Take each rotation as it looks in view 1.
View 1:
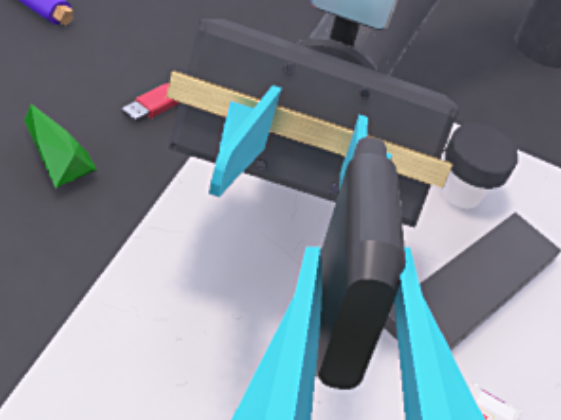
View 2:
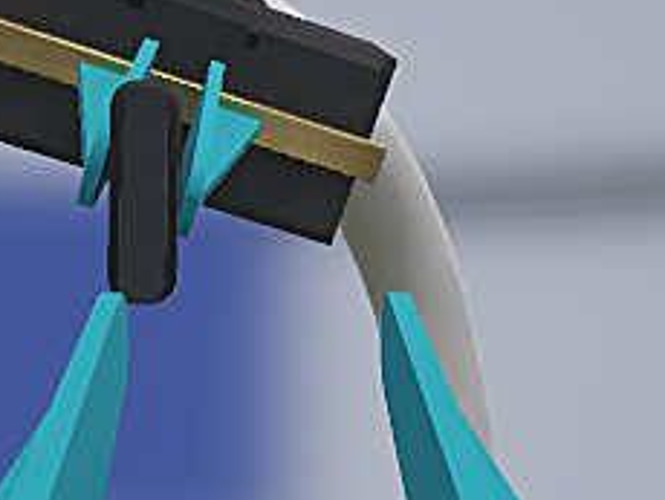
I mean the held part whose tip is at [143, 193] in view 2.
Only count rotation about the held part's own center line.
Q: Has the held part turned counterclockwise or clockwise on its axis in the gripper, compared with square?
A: clockwise

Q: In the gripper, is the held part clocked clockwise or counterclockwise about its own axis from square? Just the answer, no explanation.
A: clockwise
